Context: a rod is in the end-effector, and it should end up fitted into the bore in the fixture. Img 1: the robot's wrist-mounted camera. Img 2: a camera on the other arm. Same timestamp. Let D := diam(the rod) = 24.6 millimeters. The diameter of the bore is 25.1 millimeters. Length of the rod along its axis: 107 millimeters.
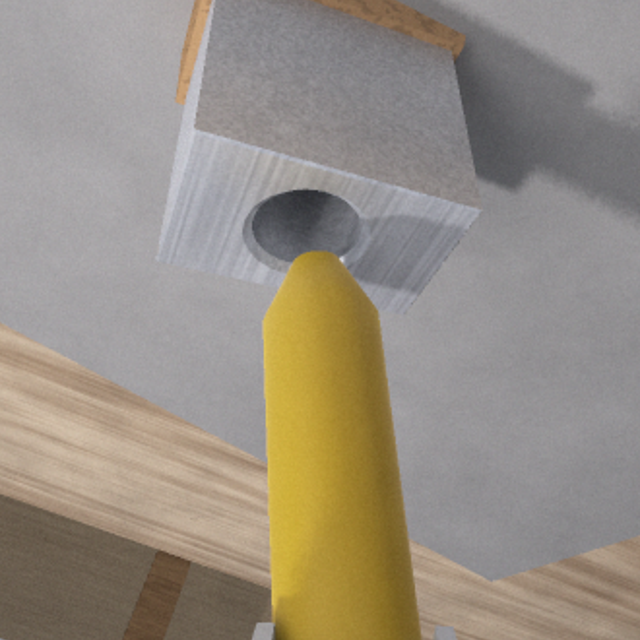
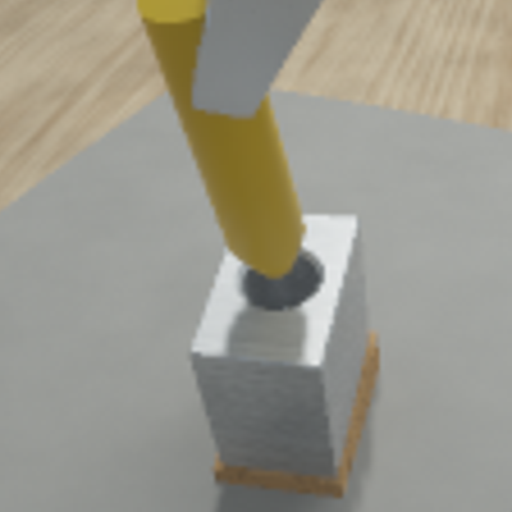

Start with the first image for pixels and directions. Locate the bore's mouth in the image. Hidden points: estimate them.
(307, 235)
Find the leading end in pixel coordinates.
(316, 265)
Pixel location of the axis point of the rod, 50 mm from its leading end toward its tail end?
(334, 485)
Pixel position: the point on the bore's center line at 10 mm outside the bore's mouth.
(306, 269)
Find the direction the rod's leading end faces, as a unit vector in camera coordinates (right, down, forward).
[-0.11, -0.84, 0.53]
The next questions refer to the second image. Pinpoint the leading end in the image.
(276, 264)
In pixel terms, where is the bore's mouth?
(279, 277)
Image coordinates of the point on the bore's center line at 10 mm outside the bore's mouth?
(276, 255)
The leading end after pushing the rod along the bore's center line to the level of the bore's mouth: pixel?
(279, 282)
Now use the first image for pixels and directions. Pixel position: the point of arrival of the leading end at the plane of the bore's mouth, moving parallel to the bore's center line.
(316, 237)
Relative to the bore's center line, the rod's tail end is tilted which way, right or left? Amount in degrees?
right, 4°
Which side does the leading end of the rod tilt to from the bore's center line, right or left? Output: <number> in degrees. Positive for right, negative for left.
-4
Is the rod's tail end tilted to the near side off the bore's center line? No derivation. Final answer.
no
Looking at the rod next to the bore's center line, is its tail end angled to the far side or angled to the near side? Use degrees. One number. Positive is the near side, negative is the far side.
-6
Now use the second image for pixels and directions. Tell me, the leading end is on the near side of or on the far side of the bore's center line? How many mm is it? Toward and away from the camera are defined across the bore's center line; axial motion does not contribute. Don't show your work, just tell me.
near side, 2.2 mm
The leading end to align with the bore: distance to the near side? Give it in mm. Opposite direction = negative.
-2.2
